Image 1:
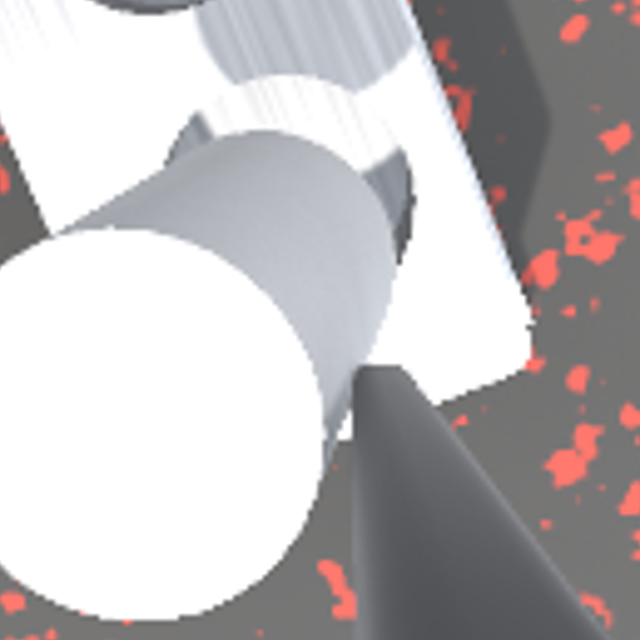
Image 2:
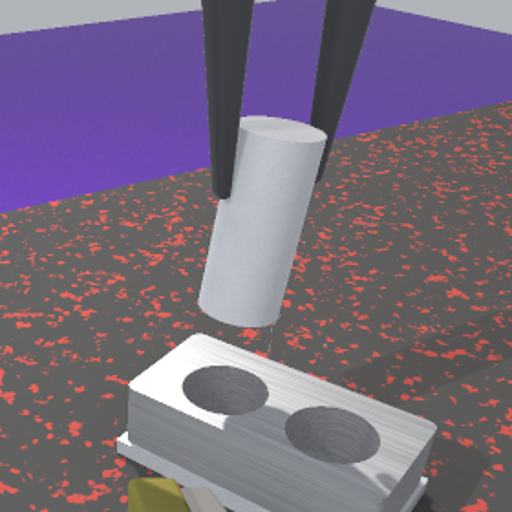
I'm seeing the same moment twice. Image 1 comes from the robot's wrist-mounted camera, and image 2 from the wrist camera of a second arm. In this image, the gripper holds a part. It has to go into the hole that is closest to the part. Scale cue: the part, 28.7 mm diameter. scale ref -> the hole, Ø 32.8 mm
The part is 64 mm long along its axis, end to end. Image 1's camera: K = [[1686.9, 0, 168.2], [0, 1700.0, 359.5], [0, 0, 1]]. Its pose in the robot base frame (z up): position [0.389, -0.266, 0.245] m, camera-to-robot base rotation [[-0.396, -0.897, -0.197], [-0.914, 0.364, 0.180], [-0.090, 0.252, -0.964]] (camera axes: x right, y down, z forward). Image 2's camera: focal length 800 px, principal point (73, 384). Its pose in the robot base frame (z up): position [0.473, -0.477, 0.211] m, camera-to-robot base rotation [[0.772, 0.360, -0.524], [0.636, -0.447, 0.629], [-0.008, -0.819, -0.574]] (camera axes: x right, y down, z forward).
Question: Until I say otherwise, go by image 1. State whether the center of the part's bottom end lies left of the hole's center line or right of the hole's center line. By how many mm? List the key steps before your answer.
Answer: Tip at (261, 265), hole at (285, 206)
Gap along the axis ≈ 34.9 mm
Pushed straight in, it lands at (271, 210)
Its miss has a component of 13.6 px left
Scale that way ≈ 7.89 px/mm
Offset = 13.6 / 7.89 = 1.7 mm
Answer: 1.7 mm left
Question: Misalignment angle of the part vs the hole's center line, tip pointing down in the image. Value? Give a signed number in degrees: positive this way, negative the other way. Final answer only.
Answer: 1
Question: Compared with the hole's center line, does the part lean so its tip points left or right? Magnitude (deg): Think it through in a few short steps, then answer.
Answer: Tip at (261, 265)
50 mm back along its center line: (163, 381)
If it were straight, that would be at (238, 392)
The difference has a component of 75.2 px left
At about 12.68 px/mm, that's 75.2 / 12.68 = 5.9 mm
Its tail end leans asin(5.9 / 50) = 7° that way, so its tip points right
Answer: 7° right
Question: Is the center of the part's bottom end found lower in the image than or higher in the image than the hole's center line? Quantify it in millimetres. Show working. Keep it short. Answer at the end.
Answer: Tip at (261, 265), hole at (285, 206)
Gap along the axis ≈ 34.9 mm
Pushed straight in, it lands at (271, 210)
Its miss has a component of 4.7 px down in the image
Scale that way ≈ 7.86 px/mm
Offset = 4.7 / 7.86 = 0.6 mm
Answer: 0.6 mm lower
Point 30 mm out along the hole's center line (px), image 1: (279, 251)
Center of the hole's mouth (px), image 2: (225, 389)
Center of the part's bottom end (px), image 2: (237, 307)
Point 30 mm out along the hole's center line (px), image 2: (233, 321)
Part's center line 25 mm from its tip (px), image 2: (253, 243)
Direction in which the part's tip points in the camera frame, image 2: [-0.10, 0.84, 0.54]
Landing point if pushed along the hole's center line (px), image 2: (227, 387)
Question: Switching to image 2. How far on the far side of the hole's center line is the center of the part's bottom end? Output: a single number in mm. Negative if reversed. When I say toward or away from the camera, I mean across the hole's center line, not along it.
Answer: 1.6
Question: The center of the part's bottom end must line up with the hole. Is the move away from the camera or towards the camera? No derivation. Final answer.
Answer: Towards
